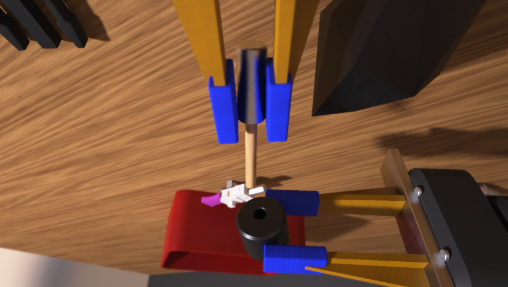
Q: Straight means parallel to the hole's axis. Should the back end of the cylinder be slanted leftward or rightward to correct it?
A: It should be slanted leftward.
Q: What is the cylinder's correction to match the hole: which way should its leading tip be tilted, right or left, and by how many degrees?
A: Right, 12 degrees
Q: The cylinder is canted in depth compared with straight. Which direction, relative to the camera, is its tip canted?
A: Toward the camera
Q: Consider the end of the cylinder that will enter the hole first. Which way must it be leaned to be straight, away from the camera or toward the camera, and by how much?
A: Away from the camera, 8°
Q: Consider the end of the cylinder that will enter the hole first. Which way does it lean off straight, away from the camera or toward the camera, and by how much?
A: Toward the camera, 8°
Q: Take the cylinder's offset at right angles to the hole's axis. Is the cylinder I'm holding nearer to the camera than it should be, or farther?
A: It's farther than it should be.
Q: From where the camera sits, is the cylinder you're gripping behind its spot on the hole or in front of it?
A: Behind
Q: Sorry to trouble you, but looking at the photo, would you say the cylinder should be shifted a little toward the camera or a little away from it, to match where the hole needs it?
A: toward
